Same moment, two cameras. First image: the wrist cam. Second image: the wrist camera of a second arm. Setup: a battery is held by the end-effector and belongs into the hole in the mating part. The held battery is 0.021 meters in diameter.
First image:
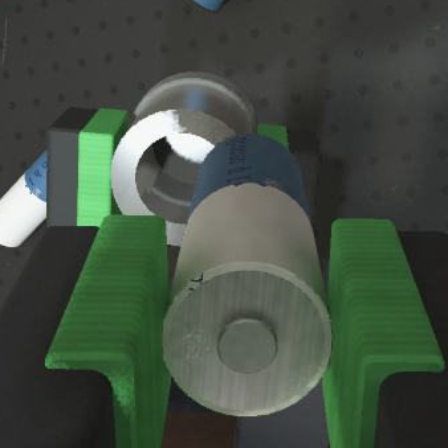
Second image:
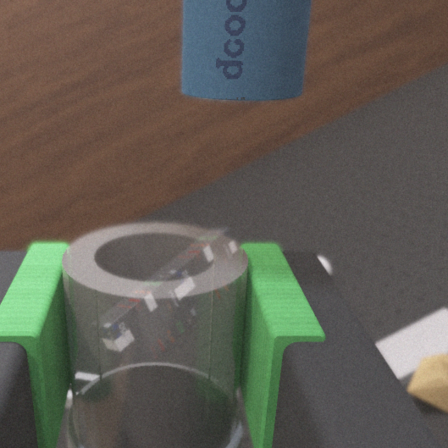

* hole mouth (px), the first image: [182, 179]
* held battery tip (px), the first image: [250, 183]
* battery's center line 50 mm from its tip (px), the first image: [248, 279]
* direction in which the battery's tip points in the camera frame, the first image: [-0.04, -0.31, 0.95]
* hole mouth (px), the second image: [154, 254]
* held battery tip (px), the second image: [240, 94]
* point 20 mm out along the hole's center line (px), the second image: [154, 145]
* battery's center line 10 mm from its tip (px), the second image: [244, 33]
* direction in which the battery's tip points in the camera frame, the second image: [0.00, 0.92, 0.38]
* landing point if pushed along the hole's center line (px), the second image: [232, 237]
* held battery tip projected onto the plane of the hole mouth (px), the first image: [250, 151]

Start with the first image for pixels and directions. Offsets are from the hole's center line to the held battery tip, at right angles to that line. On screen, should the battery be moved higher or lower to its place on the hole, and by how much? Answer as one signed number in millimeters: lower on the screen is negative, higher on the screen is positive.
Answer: -7 mm

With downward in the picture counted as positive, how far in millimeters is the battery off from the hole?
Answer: -7 mm
